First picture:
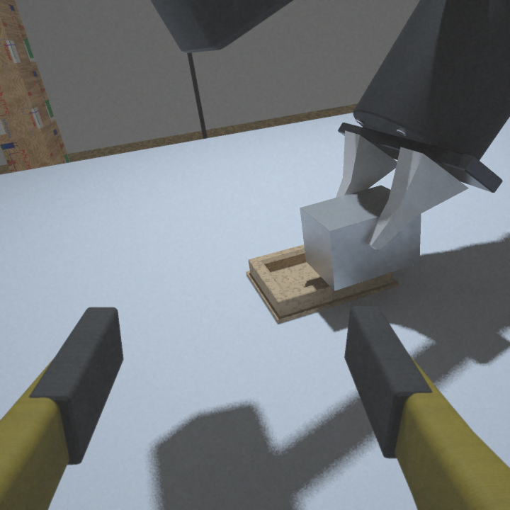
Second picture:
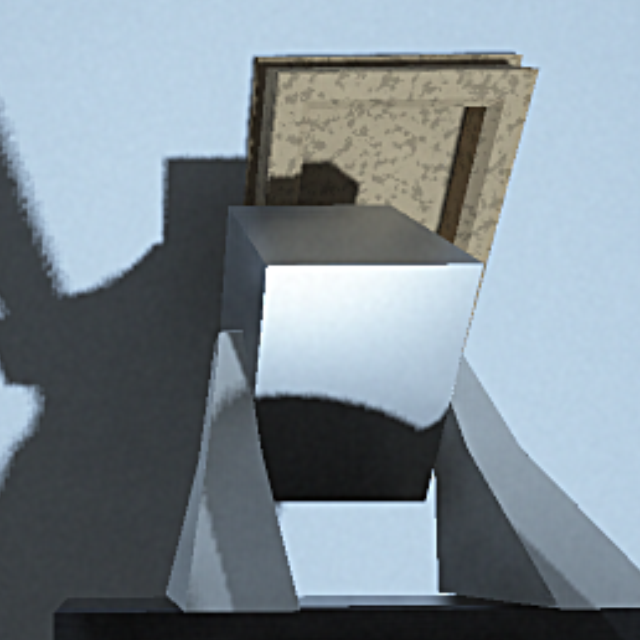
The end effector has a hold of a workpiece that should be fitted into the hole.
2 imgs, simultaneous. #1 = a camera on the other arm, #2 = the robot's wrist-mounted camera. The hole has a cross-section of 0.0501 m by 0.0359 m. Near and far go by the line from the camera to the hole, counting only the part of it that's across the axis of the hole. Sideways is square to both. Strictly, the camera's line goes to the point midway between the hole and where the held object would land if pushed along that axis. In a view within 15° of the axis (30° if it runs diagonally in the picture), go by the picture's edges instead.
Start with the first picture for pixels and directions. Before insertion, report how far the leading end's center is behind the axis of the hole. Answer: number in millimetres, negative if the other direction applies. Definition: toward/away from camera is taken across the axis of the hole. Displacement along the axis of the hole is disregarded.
-7
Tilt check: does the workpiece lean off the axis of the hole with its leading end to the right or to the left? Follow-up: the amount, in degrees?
right, 1.2°
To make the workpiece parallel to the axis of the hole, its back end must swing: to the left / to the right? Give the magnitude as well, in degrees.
right, 1.2°
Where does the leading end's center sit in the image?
(360,262)
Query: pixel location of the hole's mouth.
(316,263)
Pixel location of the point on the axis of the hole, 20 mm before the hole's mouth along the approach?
(313,230)
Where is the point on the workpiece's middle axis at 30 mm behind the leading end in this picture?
(358,210)
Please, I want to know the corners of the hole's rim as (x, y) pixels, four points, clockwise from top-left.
(263,261), (341,240), (373,265), (286,290)
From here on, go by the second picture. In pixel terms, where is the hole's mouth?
(380,227)
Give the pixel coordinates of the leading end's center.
(296,308)
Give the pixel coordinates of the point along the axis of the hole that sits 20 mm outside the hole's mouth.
(428,265)
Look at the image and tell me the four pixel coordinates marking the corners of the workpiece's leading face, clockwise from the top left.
(228,206), (390,204), (356,397), (215,398)
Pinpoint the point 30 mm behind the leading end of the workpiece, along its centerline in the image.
(348,386)
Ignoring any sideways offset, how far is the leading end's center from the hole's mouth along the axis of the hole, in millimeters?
3 mm
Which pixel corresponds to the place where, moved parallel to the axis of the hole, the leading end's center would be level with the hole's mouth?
(292,301)
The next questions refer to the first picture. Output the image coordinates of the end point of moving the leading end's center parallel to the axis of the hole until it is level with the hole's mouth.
(360,267)
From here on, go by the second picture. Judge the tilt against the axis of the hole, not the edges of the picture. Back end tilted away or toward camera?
toward
